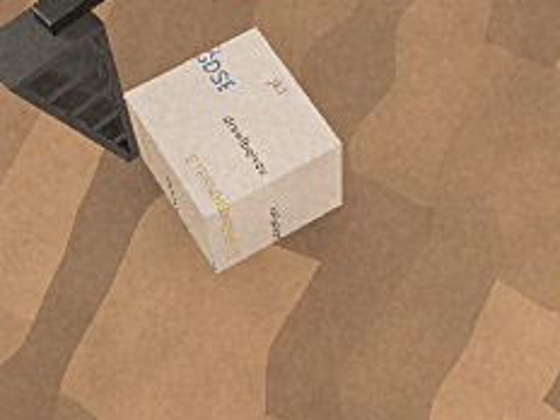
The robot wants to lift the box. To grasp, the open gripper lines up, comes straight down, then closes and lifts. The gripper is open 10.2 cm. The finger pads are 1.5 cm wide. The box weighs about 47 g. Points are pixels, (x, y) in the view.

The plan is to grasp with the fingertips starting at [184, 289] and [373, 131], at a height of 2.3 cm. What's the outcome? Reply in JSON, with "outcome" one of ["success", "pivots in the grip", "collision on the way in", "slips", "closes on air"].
{"outcome": "success"}
